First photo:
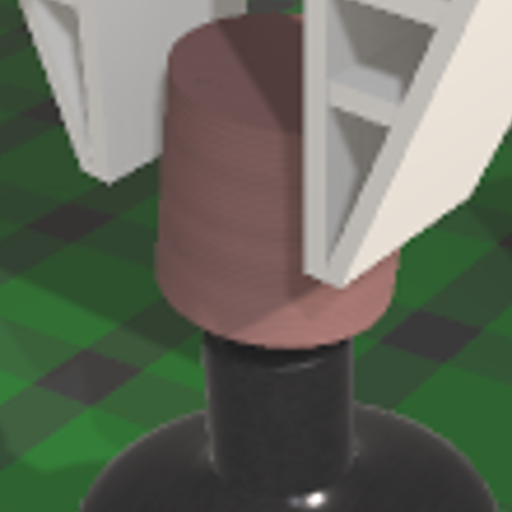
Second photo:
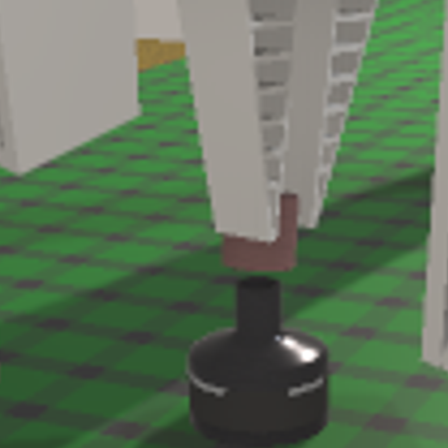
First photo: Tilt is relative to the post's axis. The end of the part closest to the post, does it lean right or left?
It leans left.
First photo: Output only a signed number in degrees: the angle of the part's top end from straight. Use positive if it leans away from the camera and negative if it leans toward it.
-5.9
